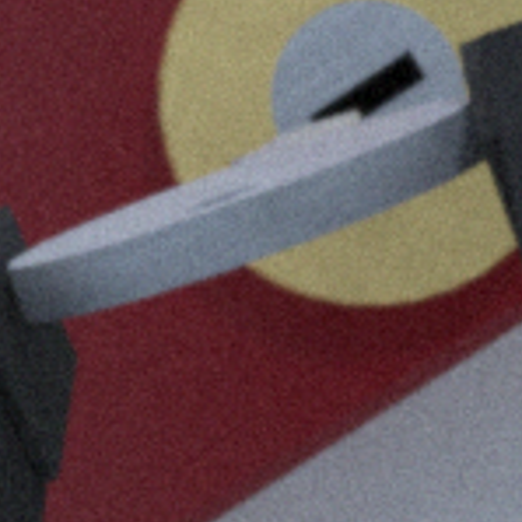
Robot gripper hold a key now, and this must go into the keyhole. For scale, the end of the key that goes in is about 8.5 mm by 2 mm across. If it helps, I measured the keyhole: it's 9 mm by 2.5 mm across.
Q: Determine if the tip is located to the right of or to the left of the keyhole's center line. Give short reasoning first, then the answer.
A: Tip at (306, 141), keyhole at (367, 96)
Gap along the axis ≈ 16.5 mm
Pushed straight in, it lands at (319, 126)
Its miss has a component of 48.0 px to the left
Scale that way ≈ 13.4 px/mm
Offset = 48.0 / 13.4 = 3.6 mm
=> Left

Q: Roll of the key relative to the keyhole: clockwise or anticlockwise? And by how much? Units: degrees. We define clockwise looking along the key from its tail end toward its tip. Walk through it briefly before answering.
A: Across its tip, its midline runs from (301, 127) to (311, 155)
Matched to the keyhole, that would run from (298, 129) to (315, 153)
So it's rolled about 14° clockwise
=> 14° clockwise

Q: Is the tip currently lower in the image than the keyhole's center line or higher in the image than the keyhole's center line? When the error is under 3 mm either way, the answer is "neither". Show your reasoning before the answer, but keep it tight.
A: Tip at (306, 141), keyhole at (367, 96)
Gap along the axis ≈ 16.5 mm
Pushed straight in, it lands at (319, 126)
Its miss has a component of 29.6 px toward the bottom of the picture
Scale that way ≈ 13.39 px/mm
Offset = 29.6 / 13.39 = 2.2 mm
=> neither

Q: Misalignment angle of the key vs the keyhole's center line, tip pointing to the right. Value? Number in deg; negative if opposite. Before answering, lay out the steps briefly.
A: Tip at (306, 141)
30 mm back along its center line: (260, 194)
If it were straight, that would be at (275, 178)
The difference has a component of 15.1 px to the left
At about 17.86 px/mm, that's 15.1 / 17.86 = 0.8 mm
Its tail end leans asin(0.8 / 30) = 2° that way, so its tip points to the right
=> +2

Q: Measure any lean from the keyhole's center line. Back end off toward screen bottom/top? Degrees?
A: Toward screen bottom, 2°

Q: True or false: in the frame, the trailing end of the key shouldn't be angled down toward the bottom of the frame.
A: True

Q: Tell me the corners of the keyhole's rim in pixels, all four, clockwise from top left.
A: (308, 116), (409, 49), (427, 77), (326, 143)

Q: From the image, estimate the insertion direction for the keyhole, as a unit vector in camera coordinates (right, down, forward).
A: [0.08, -0.10, 0.99]

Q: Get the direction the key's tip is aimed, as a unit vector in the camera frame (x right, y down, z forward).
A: [0.10, -0.13, 0.99]
